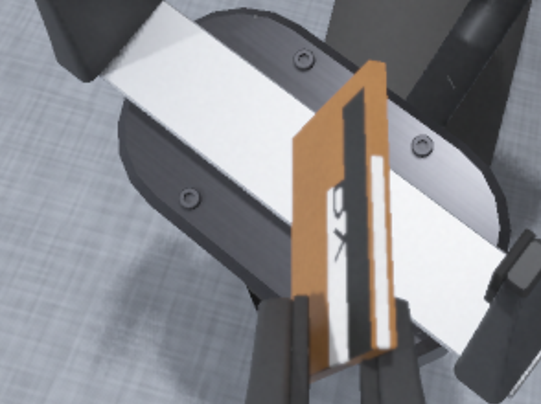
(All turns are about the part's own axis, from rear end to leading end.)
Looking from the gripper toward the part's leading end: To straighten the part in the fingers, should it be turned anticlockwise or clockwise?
Anticlockwise
